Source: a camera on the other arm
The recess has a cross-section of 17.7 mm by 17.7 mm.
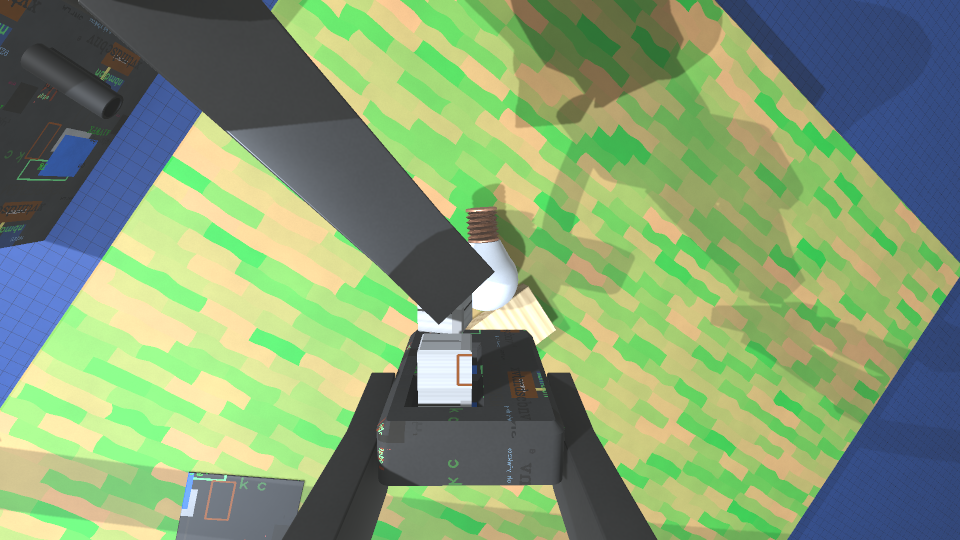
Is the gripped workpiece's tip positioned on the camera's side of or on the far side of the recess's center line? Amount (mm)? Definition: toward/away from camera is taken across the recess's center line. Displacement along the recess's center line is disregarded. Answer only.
Camera's side, 1 mm
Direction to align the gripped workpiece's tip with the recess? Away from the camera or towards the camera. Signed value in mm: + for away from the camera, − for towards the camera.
1
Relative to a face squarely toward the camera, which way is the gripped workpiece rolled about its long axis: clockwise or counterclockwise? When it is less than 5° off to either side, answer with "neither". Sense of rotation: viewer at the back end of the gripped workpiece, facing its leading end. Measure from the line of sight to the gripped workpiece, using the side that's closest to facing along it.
Clockwise
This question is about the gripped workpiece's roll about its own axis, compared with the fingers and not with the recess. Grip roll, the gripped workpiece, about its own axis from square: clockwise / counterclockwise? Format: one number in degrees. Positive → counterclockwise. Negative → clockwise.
-26
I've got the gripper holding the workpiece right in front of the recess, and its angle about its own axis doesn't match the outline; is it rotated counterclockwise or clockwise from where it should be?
It's rotated 14° clockwise from where it should be.
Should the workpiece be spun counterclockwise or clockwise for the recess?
Counterclockwise
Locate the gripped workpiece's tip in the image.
(446, 326)
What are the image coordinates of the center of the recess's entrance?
(450, 353)
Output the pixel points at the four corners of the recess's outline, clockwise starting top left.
(426, 344), (476, 344), (477, 363), (421, 363)
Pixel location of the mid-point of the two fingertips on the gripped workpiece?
(457, 285)
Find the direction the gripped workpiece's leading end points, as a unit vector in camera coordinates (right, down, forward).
[-0.01, 0.97, 0.24]
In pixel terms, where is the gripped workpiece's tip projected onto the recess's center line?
(450, 325)
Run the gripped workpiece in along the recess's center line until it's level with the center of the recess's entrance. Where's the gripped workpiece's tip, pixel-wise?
(446, 354)
